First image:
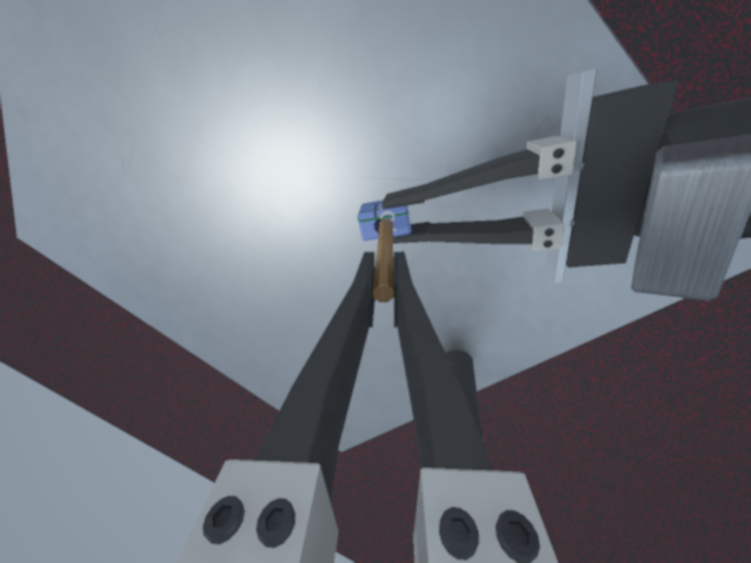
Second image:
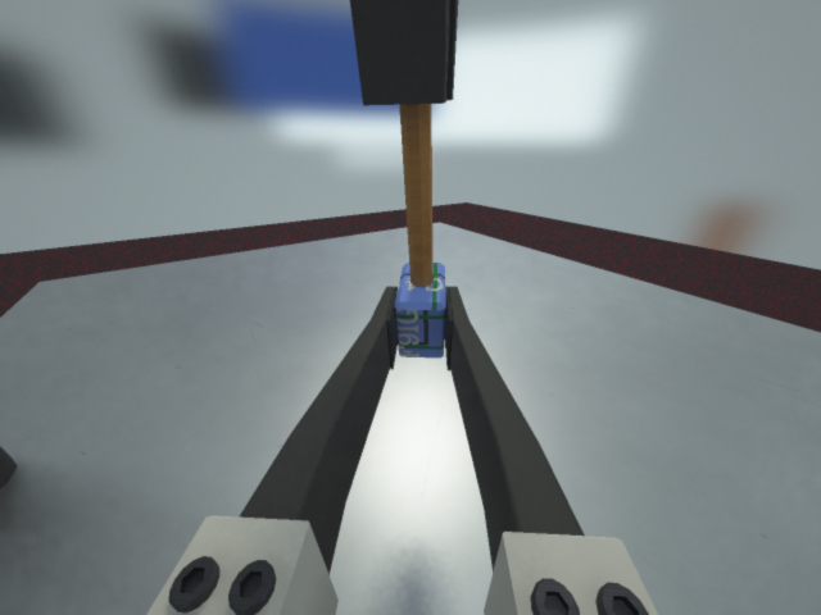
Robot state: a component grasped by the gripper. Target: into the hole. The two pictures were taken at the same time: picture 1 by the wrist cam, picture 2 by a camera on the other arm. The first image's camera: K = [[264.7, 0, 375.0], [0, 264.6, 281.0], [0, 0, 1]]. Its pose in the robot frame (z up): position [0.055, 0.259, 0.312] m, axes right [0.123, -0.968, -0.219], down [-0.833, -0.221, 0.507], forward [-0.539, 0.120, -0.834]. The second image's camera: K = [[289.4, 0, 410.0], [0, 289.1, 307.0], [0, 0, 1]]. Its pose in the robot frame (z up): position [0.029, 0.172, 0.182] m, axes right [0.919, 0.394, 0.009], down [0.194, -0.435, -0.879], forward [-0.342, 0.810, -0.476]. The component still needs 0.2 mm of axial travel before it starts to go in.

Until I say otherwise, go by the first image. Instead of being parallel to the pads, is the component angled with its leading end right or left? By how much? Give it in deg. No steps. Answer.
0°

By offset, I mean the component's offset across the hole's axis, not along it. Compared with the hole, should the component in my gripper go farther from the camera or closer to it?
It should go farther from the camera.

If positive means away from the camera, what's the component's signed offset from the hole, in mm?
-1 mm

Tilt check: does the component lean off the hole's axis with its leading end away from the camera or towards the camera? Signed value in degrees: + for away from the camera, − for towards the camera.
-1

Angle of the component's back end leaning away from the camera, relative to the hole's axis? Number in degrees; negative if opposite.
+1

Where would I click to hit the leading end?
[386, 224]

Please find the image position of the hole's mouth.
[381, 225]

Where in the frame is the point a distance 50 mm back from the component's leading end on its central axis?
[385, 256]

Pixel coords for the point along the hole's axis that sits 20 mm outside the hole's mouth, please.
[380, 236]

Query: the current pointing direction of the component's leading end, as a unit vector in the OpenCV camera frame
[0.05, -0.53, 0.84]

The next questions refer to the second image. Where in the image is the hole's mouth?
[421, 277]

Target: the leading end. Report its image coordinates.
[421, 281]

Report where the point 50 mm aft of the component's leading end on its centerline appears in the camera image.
[417, 157]

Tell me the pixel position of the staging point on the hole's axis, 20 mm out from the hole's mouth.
[421, 236]

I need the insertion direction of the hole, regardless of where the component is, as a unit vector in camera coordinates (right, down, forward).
[0.04, 0.79, 0.61]

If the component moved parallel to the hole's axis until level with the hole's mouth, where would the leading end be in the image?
[421, 282]

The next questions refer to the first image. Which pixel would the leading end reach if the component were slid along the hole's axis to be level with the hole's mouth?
[386, 224]

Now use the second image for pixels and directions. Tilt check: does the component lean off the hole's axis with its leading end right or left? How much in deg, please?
Right, 1°
